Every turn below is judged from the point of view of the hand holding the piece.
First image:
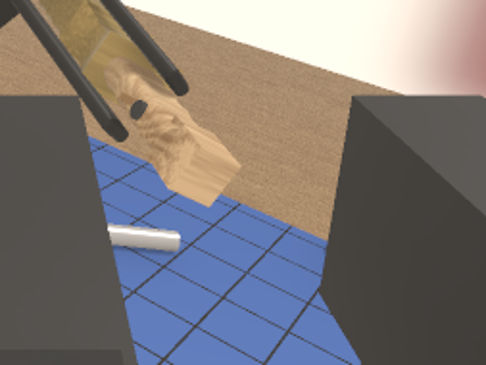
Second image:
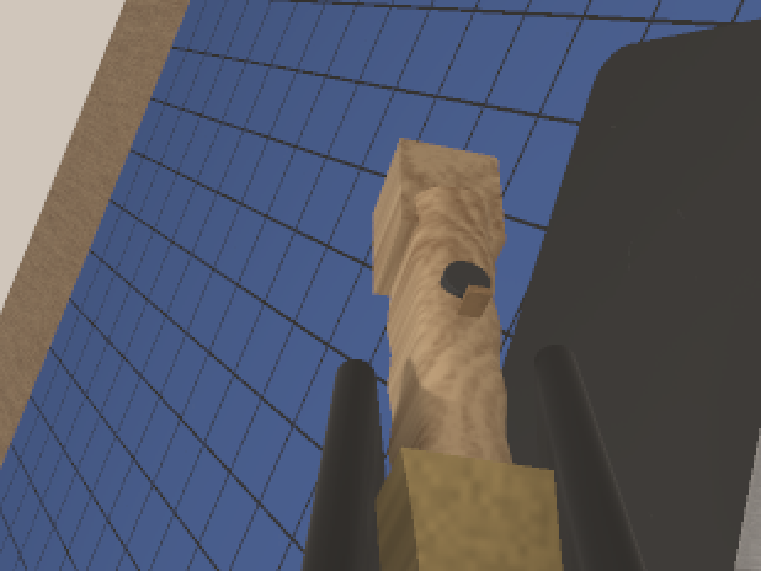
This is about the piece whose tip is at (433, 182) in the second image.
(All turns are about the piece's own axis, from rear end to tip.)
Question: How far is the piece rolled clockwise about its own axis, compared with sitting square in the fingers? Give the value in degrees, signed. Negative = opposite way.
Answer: 20
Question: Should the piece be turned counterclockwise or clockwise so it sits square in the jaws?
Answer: counterclockwise
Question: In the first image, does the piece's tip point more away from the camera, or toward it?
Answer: toward
